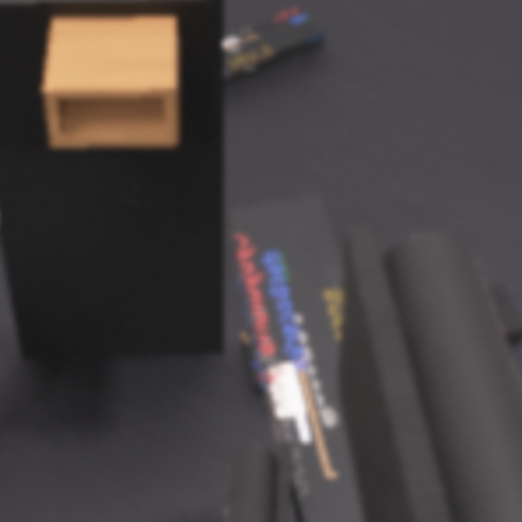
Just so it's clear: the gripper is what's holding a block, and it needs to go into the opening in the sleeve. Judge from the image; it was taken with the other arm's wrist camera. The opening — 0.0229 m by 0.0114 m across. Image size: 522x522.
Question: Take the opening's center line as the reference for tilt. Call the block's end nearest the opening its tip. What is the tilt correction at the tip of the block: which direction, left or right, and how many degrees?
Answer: Right, 9°
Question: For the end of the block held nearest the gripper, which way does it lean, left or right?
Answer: right
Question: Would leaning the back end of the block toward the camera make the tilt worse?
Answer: No
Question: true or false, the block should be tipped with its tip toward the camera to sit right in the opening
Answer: false
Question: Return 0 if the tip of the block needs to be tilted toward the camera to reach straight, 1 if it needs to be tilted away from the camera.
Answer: 1
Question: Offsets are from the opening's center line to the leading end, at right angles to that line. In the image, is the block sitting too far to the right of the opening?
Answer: Yes
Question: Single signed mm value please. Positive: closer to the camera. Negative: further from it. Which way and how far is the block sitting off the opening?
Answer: -3.9
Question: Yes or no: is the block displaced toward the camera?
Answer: No
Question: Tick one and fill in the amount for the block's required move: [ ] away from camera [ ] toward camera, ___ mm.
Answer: Toward camera, 3.9 mm
